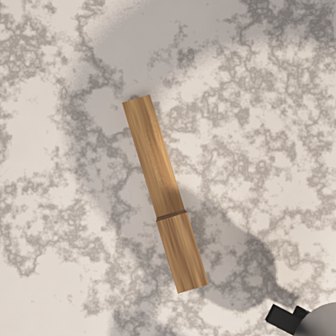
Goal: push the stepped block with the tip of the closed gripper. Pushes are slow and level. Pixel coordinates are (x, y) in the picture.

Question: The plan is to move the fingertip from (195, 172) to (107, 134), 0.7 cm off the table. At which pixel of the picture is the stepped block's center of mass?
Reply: (172, 219)

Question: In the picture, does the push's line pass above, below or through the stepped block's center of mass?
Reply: Above it

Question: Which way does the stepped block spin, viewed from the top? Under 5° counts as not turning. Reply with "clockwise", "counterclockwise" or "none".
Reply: counterclockwise
